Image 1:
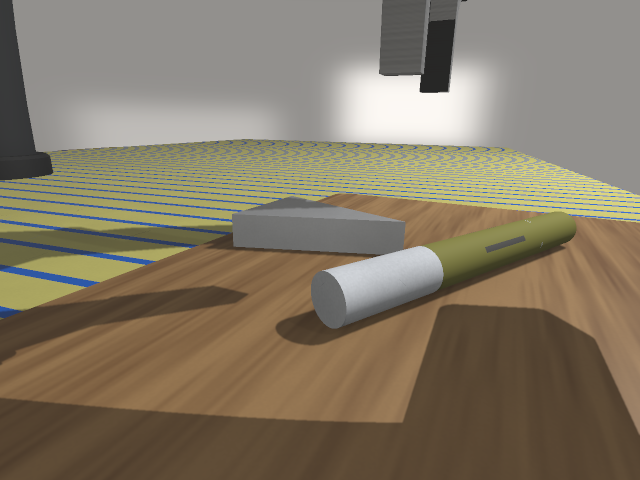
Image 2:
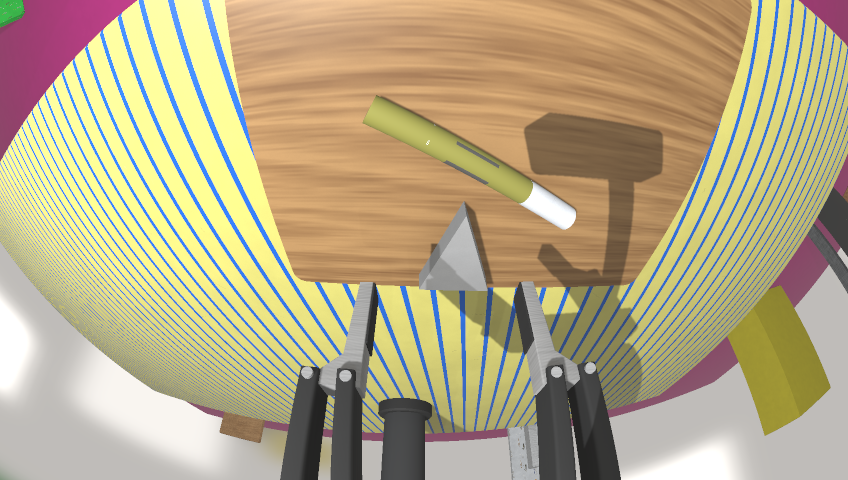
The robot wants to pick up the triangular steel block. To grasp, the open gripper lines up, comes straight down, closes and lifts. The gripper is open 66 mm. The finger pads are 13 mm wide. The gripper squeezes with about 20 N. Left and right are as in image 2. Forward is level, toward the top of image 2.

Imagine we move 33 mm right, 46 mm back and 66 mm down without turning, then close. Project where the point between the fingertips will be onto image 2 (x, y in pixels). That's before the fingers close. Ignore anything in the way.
[486, 257]

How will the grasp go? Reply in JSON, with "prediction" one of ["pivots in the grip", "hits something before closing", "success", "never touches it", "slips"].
{"prediction": "hits something before closing"}
